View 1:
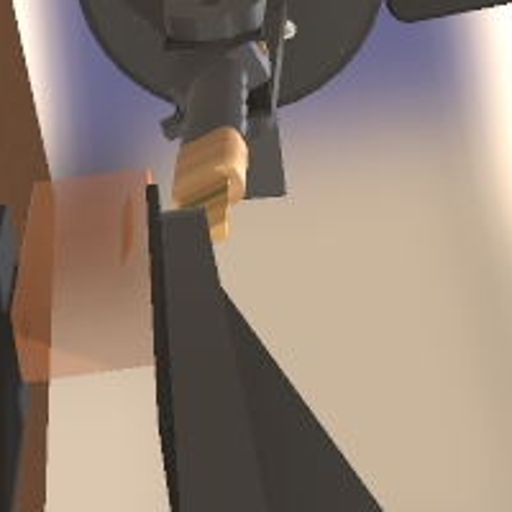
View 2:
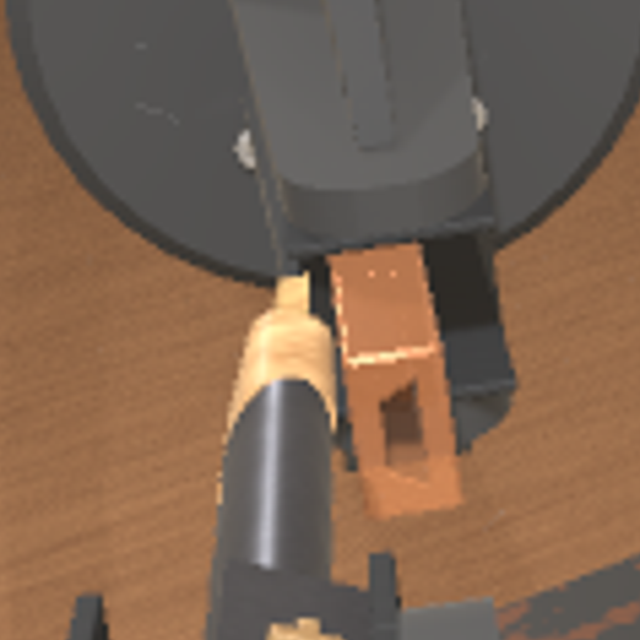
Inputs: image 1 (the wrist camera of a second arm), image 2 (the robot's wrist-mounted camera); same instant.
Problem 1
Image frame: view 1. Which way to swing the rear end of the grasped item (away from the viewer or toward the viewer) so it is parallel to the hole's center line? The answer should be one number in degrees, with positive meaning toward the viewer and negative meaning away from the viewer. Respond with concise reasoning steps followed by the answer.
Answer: Tip at [204, 240]
50 mm back along its center line: [216, 99]
If it were straight, that would be at [181, 93]
The difference has a component of 7.4 px away from the viewer
At about 5.89 px/mm, that's 7.4 / 5.89 = 1.3 mm
Its rear end leans asin(1.3 / 50) = 1° that way, so its tip points toward the viewer
Final answer: 1
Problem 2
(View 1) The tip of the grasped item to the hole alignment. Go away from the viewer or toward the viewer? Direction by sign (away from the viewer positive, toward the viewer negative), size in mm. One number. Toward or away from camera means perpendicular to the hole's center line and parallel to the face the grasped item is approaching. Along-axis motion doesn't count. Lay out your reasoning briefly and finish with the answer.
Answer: View 1: tip at [204, 240], hole at [95, 203]
View 2: tip at [284, 315], hole at [403, 436]
Let g be the gap along the axis, d the offset away from view 1's camera, and s the offset to the right in view 1
s ≈ 12.3 mm
In view 1 it looks -3.7 mm out along the axis: 0.43 g - 0.9 d + 0.1 s = -3.7
In view 2 it looks -9.7 mm out along the axis: 0.47 g + 0.05 d - 0.88 s = -9.7
Solving: g = 1.7 mm, d = 6.3 mm
Final answer: -6.3
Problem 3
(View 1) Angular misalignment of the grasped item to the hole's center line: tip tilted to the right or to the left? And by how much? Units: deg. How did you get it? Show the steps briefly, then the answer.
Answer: Tip at [204, 240]
50 mm back along its center line: [216, 99]
If it were straight, that would be at [181, 93]
The difference has a component of 34.6 px to the right
At about 6.17 px/mm, that's 34.6 / 6.17 = 5.6 mm
Its rear end leans asin(5.6 / 50) = 6° that way, so its tip points to the left
Final answer: 6 deg left
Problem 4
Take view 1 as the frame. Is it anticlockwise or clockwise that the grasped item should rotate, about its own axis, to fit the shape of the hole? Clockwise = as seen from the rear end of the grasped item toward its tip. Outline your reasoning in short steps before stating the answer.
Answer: Across its tip, its midline runs from [178, 253] to [229, 227]
Matched to the hole, that would run from [175, 243] to [233, 238]
So it's rolled about 22° clockwise
Final answer: anticlockwise
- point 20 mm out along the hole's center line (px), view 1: [99, 136]
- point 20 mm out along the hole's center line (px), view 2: [429, 582]
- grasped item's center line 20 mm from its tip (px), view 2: [279, 420]
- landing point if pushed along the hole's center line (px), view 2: [283, 305]
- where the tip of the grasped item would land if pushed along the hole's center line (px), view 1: [205, 247]
